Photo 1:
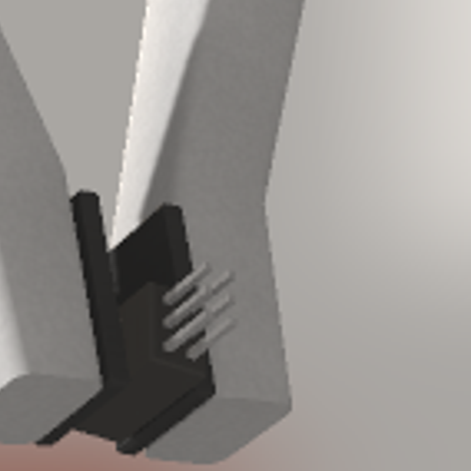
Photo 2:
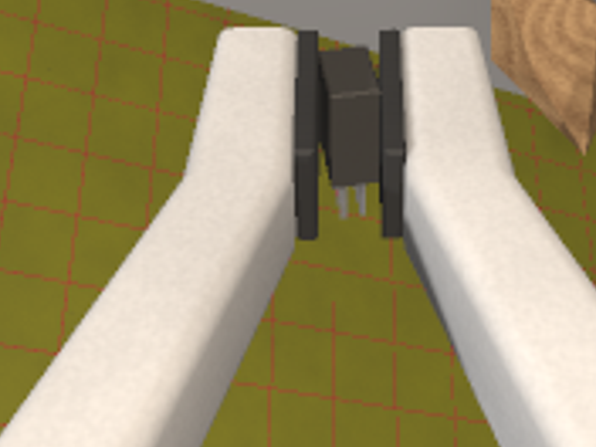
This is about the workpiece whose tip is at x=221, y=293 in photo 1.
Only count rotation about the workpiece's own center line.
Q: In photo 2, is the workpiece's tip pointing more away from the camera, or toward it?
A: away

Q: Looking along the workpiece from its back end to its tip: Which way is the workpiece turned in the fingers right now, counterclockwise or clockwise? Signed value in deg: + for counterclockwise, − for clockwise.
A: +10

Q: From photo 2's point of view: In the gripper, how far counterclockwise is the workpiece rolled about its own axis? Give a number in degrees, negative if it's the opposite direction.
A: +10
